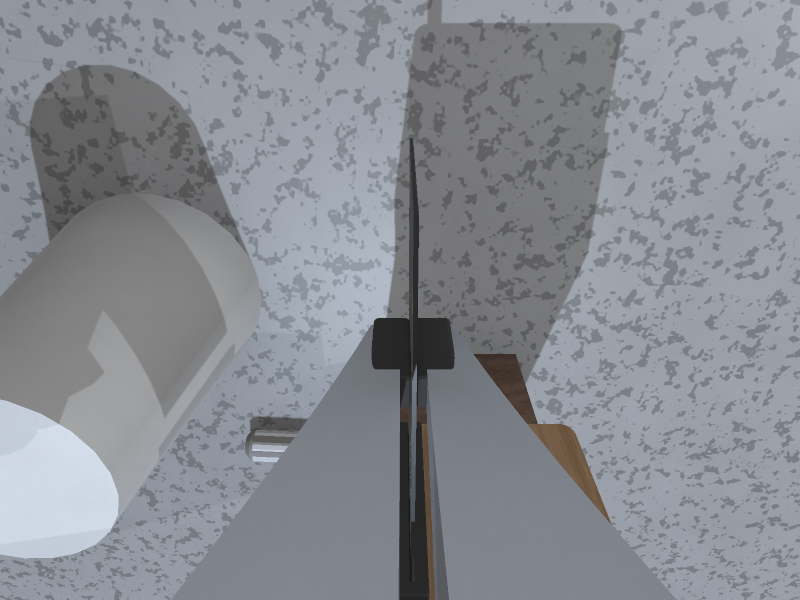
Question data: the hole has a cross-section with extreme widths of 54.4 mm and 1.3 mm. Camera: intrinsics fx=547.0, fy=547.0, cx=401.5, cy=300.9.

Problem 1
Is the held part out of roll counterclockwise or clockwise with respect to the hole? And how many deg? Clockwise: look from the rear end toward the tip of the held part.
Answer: 0°
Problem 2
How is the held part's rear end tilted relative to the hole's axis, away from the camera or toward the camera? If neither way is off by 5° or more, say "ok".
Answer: ok
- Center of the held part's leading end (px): (410, 472)
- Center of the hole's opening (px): (410, 493)
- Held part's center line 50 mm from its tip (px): (412, 319)
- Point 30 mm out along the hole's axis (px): (411, 412)
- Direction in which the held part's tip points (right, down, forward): [0.00, 0.87, 0.49]
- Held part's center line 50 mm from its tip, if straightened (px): (412, 319)
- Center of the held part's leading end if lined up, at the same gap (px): (410, 472)
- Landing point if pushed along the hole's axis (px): (410, 493)
